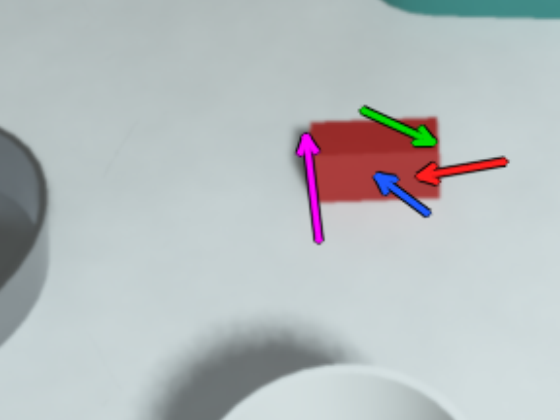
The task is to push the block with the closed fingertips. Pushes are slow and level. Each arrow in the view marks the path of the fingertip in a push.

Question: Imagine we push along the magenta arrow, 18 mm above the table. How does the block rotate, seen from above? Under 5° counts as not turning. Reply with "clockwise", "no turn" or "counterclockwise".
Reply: clockwise
